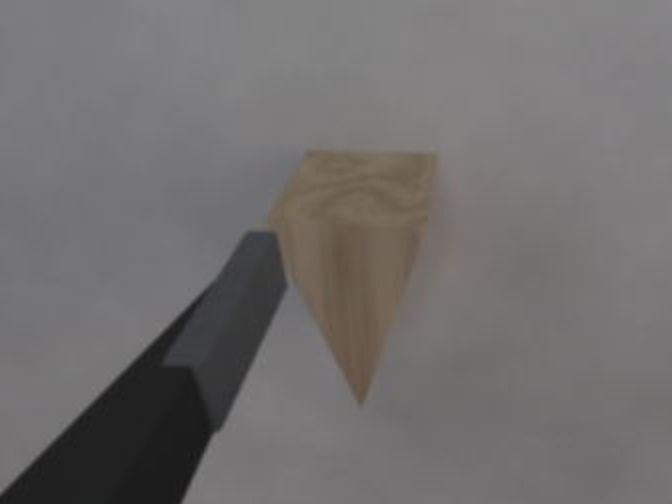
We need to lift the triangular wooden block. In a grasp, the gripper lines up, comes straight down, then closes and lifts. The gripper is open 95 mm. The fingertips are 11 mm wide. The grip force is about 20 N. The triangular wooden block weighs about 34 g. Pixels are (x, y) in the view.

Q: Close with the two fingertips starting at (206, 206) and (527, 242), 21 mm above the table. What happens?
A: It's held firmly, and lifts cleanly.
